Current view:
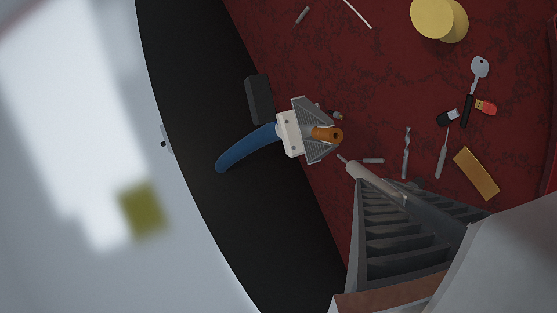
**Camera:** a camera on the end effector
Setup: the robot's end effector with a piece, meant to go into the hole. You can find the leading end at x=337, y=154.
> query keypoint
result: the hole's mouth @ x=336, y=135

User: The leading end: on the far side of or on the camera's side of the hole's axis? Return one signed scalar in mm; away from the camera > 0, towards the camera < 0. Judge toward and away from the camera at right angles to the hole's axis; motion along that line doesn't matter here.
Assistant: 3.8
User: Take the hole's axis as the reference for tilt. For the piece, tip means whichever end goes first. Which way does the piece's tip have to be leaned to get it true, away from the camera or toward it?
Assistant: Toward
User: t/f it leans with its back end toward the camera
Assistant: true
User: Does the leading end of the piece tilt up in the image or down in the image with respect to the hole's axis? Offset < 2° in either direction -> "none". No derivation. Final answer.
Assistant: Up
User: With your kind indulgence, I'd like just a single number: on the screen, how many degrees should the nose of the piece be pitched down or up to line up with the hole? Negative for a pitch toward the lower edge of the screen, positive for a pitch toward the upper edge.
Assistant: -6°
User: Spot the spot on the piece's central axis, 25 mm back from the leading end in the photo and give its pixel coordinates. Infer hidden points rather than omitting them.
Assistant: x=346, y=162
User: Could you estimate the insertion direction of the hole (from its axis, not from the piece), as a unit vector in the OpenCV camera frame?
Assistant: [-0.18, -0.16, 0.97]
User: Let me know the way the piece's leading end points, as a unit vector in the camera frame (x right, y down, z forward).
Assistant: [-0.02, -0.23, 0.97]
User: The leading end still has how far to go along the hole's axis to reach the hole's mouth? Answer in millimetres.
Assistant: 2.4 mm
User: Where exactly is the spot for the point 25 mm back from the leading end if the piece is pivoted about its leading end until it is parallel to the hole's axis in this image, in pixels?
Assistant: x=351, y=159
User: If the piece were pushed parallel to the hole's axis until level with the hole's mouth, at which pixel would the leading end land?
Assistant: x=335, y=154
